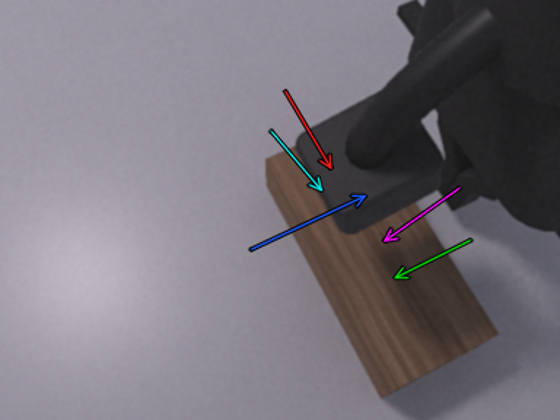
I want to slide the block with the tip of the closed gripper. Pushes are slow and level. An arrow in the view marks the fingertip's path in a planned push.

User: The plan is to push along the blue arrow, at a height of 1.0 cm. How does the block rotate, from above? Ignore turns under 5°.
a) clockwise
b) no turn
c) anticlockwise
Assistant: a
